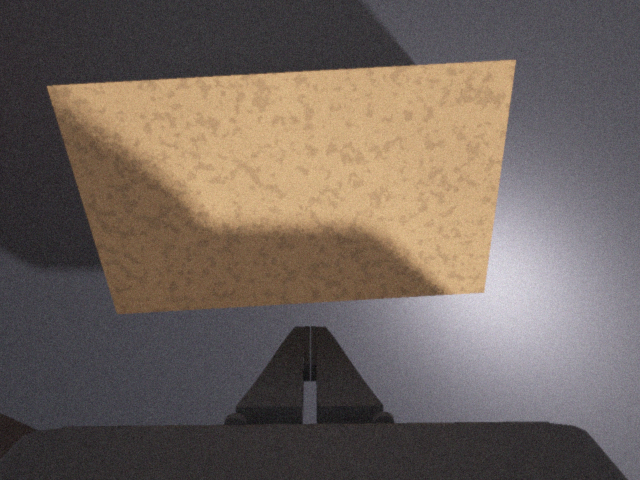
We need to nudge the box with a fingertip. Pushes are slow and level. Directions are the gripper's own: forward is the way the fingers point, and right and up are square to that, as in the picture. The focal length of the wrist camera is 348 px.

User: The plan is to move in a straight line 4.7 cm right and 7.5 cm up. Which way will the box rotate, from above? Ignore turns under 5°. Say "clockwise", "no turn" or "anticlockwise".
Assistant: anticlockwise

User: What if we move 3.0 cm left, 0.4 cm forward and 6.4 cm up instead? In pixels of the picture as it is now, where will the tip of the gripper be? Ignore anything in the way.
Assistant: (218, 159)

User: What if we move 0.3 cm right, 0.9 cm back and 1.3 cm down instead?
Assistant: (318, 378)
